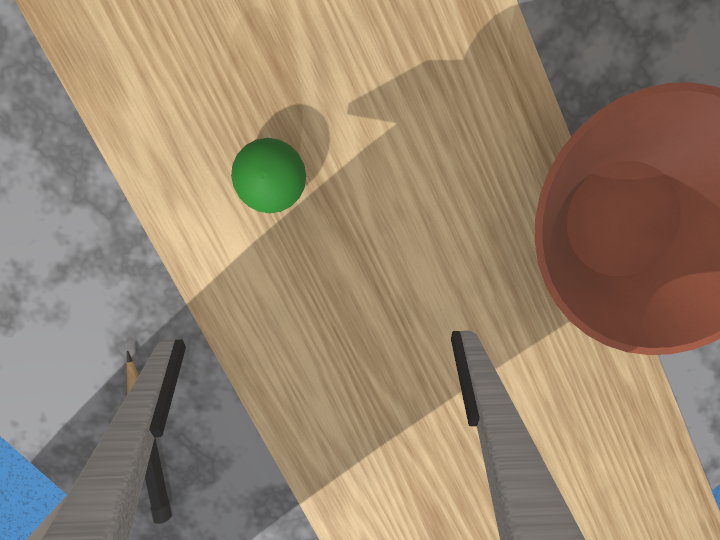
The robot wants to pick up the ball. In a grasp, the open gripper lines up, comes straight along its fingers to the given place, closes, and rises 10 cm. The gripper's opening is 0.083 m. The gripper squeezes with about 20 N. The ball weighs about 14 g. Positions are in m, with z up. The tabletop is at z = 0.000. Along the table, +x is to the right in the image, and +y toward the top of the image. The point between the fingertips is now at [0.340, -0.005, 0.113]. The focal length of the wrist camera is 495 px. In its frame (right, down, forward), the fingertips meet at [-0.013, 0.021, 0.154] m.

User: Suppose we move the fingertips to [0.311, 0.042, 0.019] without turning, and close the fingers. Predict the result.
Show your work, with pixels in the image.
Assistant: Open fingertips: [181, 186] and [354, 182]
Their height above the table: 0.019 m
Way in: clear.
The fingers overlap it by 0.014 m from their tips.
Width at the pads: 0.033 m
Once gripped, the pads press on it about 15° from head-on.
Weight: about 14 g
Center of mass: [269, 176]
The pads can hold that.
Answer: It's held firmly, and lifts cleanly.
